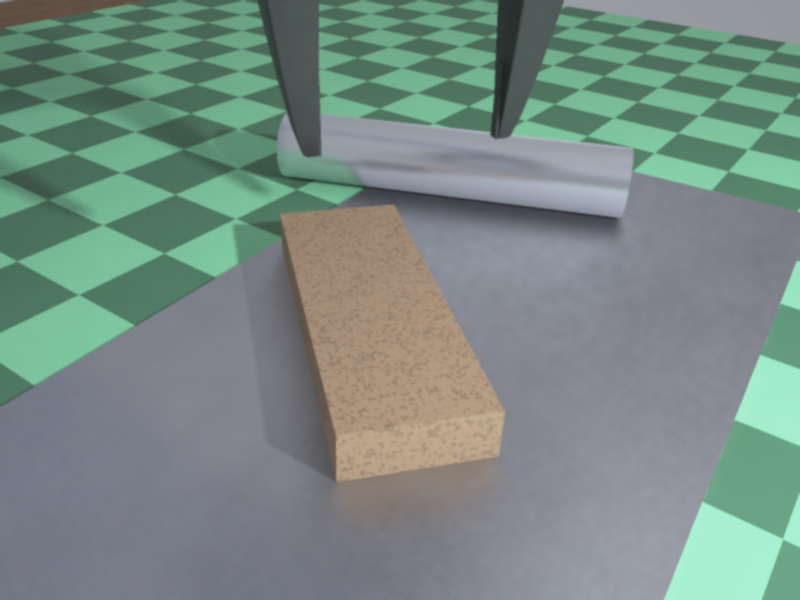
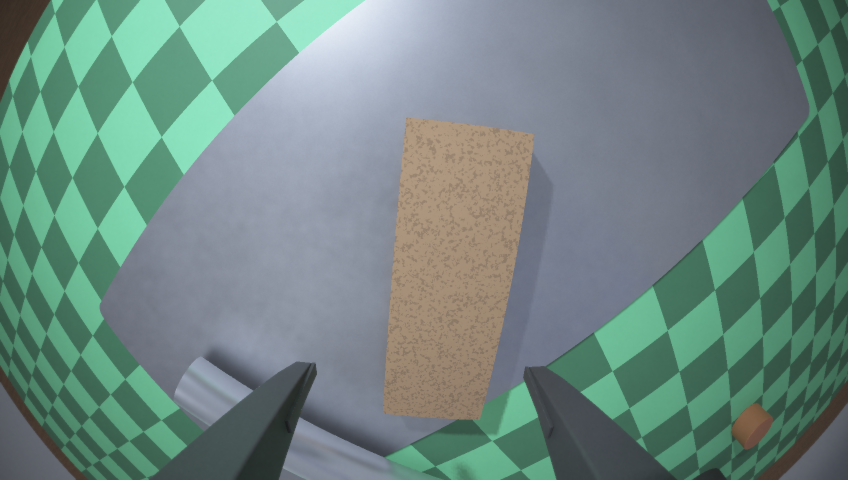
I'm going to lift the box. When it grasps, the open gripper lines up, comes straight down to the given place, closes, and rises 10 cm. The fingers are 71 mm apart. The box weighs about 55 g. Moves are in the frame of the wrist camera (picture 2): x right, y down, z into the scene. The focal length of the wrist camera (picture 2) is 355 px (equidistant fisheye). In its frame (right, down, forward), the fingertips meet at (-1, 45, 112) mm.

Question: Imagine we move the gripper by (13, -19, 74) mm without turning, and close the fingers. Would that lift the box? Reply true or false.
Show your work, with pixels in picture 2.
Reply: Open fingertips: (378, 287) and (510, 288)
Their height above the table: 12 mm
Way in: clear.
The fingers overlap it by 10 mm from their tips.
Width at the pads: 60 mm
Once gripped, the pads press on it about 5° from head-on.
Weight: about 55 g
Center of mass: (449, 287), 2 mm horizontally from the middle of where it's gripped
The pads can hold that.
Answer: true
